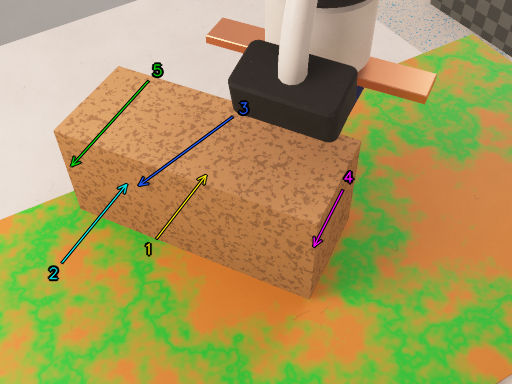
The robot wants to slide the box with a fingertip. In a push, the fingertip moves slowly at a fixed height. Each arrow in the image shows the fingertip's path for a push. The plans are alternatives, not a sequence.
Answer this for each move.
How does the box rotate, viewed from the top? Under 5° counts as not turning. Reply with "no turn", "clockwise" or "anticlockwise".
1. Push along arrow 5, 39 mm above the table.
anticlockwise
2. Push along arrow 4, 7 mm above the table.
clockwise
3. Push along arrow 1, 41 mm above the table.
no turn
